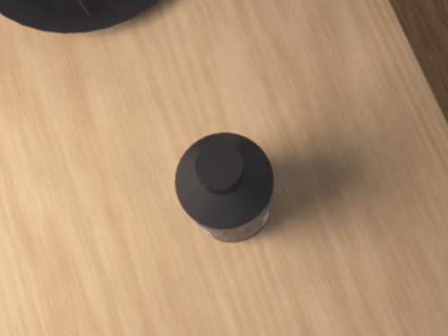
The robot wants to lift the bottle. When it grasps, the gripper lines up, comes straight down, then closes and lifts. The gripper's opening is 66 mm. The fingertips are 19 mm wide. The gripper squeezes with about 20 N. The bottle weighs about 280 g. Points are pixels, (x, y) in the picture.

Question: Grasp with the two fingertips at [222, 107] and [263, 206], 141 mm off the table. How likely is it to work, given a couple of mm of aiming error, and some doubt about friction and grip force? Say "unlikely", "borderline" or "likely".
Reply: borderline
